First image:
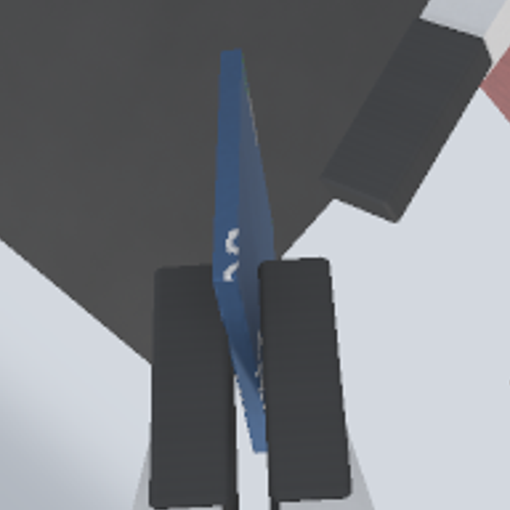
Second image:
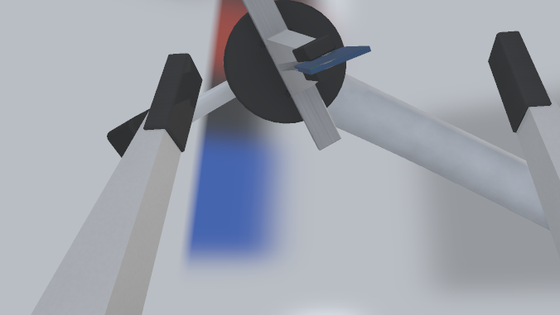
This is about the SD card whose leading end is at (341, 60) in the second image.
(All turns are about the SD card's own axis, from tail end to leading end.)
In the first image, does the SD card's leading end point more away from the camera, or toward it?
Away

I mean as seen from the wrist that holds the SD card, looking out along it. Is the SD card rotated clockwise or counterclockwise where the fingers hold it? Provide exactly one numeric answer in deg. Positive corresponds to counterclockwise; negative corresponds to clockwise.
5

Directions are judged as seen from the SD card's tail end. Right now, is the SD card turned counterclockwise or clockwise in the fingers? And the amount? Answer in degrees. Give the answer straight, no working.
5° counterclockwise

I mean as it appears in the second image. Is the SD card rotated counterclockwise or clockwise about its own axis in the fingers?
Clockwise
